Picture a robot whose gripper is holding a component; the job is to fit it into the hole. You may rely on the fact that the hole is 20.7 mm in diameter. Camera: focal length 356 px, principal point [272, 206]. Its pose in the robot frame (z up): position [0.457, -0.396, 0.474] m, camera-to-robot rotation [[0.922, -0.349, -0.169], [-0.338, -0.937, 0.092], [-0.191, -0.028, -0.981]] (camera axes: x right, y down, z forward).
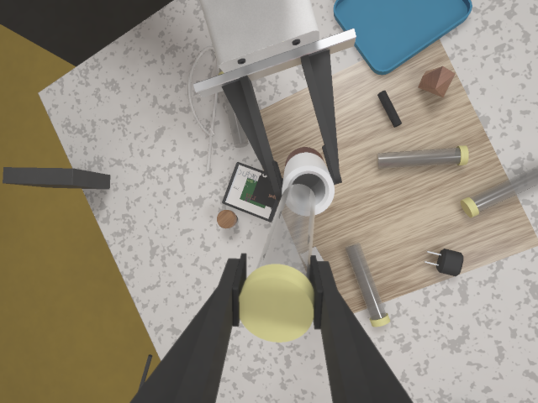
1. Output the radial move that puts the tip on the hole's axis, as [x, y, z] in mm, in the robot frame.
[6.3, 0.5, 0.2]
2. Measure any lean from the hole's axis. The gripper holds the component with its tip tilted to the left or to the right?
The tip is tilted to the right.
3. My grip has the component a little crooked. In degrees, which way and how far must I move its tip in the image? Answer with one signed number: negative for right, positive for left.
5°
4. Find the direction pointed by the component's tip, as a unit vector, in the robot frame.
[0.09, 0.37, -0.93]
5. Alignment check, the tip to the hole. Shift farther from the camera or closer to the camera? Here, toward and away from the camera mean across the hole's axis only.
closer
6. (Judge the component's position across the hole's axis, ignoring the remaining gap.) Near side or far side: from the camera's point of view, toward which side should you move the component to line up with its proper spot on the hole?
Near side
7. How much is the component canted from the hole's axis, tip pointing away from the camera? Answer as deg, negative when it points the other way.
-2
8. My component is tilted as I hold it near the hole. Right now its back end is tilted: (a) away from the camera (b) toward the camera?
a
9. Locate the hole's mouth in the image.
[308, 191]
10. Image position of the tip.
[298, 199]
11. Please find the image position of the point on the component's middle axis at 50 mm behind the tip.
[290, 237]
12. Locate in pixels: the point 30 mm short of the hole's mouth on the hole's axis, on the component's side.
[310, 207]
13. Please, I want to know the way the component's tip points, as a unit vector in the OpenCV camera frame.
[0.14, -0.35, 0.93]
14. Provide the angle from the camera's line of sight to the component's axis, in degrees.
20°
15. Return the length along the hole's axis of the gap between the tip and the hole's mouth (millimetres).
8 mm
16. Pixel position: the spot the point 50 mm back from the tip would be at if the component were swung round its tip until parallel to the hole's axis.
[299, 233]
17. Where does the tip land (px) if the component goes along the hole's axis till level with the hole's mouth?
[298, 196]
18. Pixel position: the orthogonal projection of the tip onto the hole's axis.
[308, 195]
